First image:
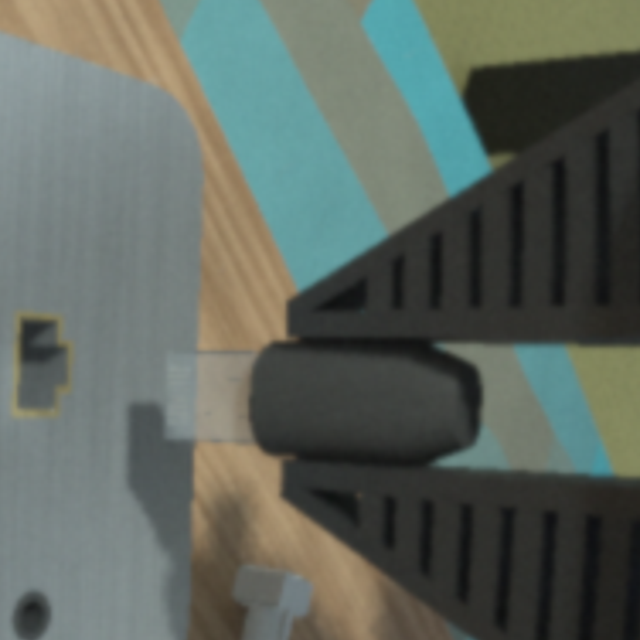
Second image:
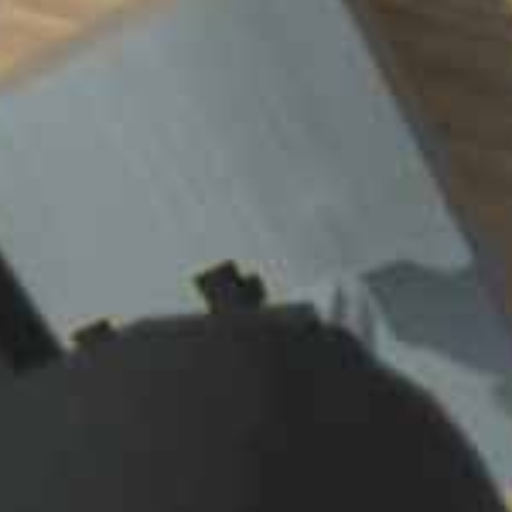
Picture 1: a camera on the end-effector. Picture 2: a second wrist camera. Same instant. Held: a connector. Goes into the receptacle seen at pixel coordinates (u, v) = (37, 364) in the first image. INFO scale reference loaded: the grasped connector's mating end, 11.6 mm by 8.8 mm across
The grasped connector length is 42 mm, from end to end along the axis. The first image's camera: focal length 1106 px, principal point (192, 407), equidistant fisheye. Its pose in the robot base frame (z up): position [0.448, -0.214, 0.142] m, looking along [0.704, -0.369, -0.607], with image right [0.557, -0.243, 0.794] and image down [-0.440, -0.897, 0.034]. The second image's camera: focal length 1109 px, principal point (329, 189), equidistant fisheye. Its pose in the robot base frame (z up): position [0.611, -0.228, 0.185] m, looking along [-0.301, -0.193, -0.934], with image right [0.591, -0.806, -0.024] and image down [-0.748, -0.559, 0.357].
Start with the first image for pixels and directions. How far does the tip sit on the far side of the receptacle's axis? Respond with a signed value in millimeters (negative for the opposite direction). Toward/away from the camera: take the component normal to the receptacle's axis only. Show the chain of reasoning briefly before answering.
The first image: tip at (180, 395), receptacle at (37, 364)
The second image: tip at (331, 317), receptacle at (231, 301)
Let g be the gap along the axis, d the offset away from the first image's camera, and s the offset downward in the first image
s ≈ 3.6 mm
In the first image it looks 19.2 mm out along the axis: 0.7 g + 0.71 d - 0.01 s = 19.2
In the second image it looks -1.0 mm out along the axis: 0.46 g - 0.59 d + 0.66 s = -1.0
Solving: g = 12.1 mm, d = 15.2 mm
=> 15.2
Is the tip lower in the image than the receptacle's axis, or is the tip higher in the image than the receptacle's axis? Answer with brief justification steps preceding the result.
Tip at (180, 395), receptacle at (37, 364)
Gap along the axis ≈ 12.1 mm
Pushed straight in, it lands at (113, 392)
Its miss has a component of 26.2 px toward the bottom of the picture
Scale that way ≈ 7.33 px/mm
Offset = 26.2 / 7.33 = 3.6 mm
=> lower
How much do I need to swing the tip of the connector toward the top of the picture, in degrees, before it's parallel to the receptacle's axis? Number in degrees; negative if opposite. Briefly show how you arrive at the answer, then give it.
Tip at (180, 395)
30 mm back along its center line: (378, 402)
If it were straight, that would be at (378, 402)
The difference has a component of 0.0 px toward the top of the picture
At about 8.37 px/mm, that's 0.0 / 8.37 = 0.0 mm
Its back end leans asin(0.0 / 30) = 0° that way
=> 0
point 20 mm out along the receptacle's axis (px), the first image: (155, 366)
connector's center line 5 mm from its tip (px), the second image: (330, 334)
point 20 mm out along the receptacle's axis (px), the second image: (215, 369)
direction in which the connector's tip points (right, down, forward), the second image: [0.02, -0.36, 0.93]
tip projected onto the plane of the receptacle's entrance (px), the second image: (333, 279)
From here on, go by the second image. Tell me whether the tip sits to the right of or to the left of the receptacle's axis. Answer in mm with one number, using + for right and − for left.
14.4
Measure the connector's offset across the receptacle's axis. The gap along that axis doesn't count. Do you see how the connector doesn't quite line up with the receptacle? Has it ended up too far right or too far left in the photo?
It's ended up too far right.
